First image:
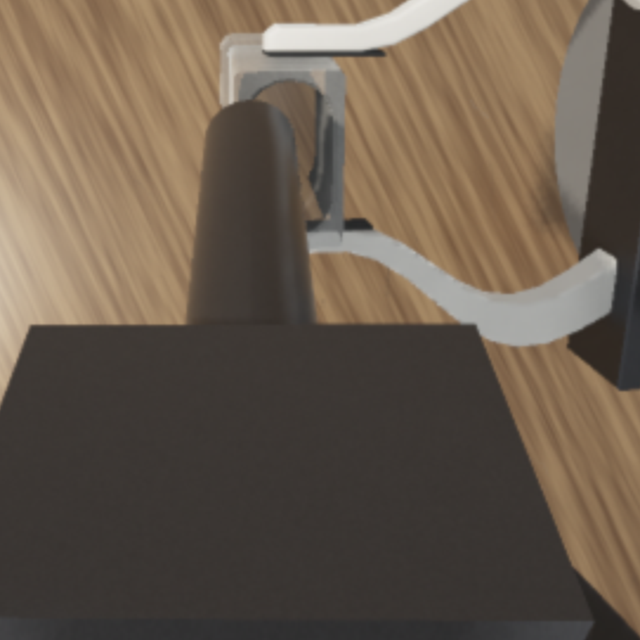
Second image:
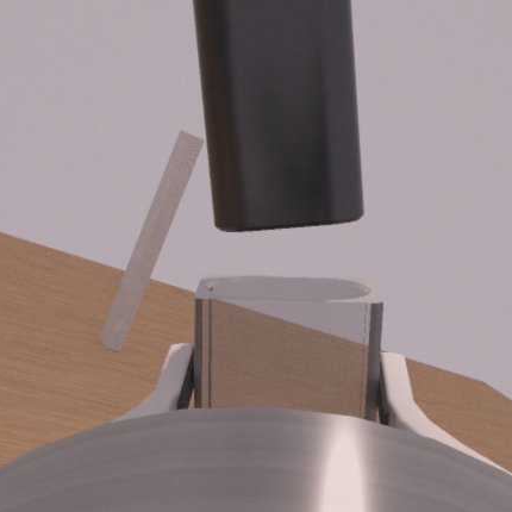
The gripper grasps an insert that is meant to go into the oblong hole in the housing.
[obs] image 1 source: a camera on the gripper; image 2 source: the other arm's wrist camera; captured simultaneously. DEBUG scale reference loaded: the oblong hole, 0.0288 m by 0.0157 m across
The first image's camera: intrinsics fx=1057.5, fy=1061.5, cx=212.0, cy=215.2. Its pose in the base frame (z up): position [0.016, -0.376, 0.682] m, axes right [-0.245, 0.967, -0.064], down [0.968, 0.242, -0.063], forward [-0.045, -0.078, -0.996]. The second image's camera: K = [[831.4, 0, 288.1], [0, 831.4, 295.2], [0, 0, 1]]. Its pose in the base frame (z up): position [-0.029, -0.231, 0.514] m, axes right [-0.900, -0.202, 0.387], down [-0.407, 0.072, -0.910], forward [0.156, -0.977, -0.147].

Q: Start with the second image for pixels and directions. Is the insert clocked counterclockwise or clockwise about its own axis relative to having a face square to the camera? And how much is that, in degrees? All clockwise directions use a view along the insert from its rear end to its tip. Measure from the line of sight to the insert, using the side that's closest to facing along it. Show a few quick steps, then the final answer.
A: Across its tip, its midline runs from [220, 229] to [358, 218]
Square to the camera, that would run from [220, 229] to [359, 218]
So it's rolled about 1° counterclockwise
Answer: 1 degree counterclockwise
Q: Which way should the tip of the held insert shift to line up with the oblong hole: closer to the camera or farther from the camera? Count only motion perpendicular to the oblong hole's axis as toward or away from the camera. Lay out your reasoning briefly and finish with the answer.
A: The second image: tip at [289, 224], oblong hole at [288, 287]
The first image: tip at [250, 178], oblong hole at [289, 162]
Let g be the gap along the axis, d the offset away from the second image's camera, and s the offset to the right in the second image
s ≈ -0.1 mm
In the second image it looks 12.0 mm out along the axis: 0.97 g + 0.23 d = 12.0
In the first image it looks -7.2 mm across the axis (right is positive): -0.94 d + 0.33 s = -7.2
Solving: g = 10.6 mm, d = 7.6 mm
Answer: Closer
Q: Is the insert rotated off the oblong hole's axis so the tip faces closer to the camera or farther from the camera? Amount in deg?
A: 2 degrees closer
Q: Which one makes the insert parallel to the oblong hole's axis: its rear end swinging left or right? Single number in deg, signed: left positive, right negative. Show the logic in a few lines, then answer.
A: Tip at [289, 224]
30 mm back along its center line: [276, 59]
If it were straight, that would be at [294, 58]
The difference has a component of 18.3 px left
At about 5.53 px/mm, that's 18.3 / 5.53 = 3.3 mm
Its rear end leans asin(3.3 / 30) = 6° that way, so its tip points right
Answer: -6
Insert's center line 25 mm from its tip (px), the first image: [250, 241]
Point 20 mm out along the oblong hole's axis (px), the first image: [299, 193]
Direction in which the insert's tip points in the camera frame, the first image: [0.03, -0.40, 0.91]
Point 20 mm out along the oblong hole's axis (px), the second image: [291, 177]
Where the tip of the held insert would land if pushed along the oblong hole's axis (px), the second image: [288, 278]
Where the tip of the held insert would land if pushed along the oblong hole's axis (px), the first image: [247, 162]
